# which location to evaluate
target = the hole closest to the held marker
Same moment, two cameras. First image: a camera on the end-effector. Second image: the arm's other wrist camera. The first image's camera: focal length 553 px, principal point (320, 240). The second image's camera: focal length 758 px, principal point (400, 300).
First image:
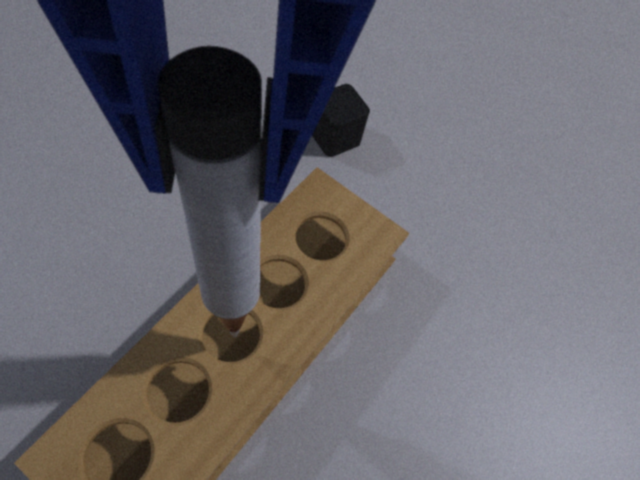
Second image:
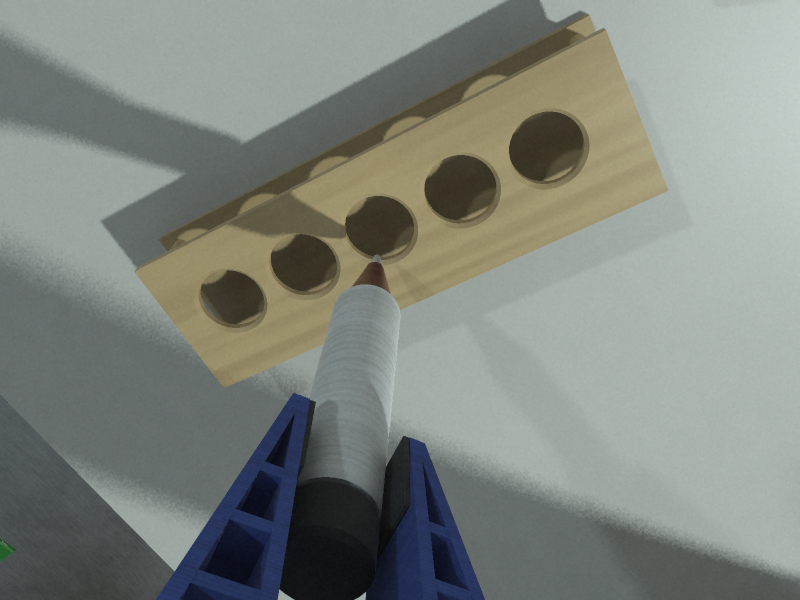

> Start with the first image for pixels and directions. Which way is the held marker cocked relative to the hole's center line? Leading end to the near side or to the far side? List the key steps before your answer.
If it were straight, the held marker would be seen about 19° from end-on
It's seen about 20° from end-on
Its back end leans 20 - 19 = 1° to the far side, so its leading end points to the near side
So: near side
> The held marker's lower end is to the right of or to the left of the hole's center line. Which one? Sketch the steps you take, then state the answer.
Leading end at (234, 334), hole at (231, 332)
Gap along the axis ≈ 9.2 mm
Pushed straight in, it lands at (235, 343)
Its miss has a component of 3.4 px right
Scale that way ≈ 2.9 px/mm
Offset = 3.4 / 2.9 = 1.2 mm
So: right
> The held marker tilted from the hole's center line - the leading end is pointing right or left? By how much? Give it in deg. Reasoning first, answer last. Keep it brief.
Leading end at (234, 334)
50 mm back along its center line: (228, 265)
If it were straight, that would be at (231, 271)
The difference has a component of 3.0 px left
At about 3.97 px/mm, that's 3.0 / 3.97 = 0.8 mm
Its back end leans asin(0.8 / 50) = 1° that way, so its leading end points right
So: right, 1°
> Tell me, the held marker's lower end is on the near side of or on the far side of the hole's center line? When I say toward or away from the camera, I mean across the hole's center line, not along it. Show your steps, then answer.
The first image: leading end at (234, 334), hole at (231, 332)
The second image: leading end at (377, 257), hole at (379, 230)
Let g be the gap along the axis, d the offset away from the first image's camera, and s the offset to the right in the first image
s ≈ 1.2 mm
In the first image it looks -0.7 mm out along the axis: 0.32 g + 0.95 d - 0.01 s = -0.7
In the second image it looks 7.5 mm out along the axis: 0.41 g - 0.91 d + 0.12 s = 7.5
Solving: g = 9.3 mm, d = -3.9 mm
So: near side
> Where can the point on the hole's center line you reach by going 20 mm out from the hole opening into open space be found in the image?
(229, 312)
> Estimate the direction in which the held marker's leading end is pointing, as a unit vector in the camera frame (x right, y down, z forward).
[-0.10, 0.50, 0.86]
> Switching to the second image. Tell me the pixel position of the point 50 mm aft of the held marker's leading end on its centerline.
(360, 348)
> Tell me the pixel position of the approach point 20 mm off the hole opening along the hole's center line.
(374, 260)
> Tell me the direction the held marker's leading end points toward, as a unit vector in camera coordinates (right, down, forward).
[0.05, -0.45, 0.89]
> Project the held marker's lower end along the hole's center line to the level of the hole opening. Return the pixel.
(379, 243)
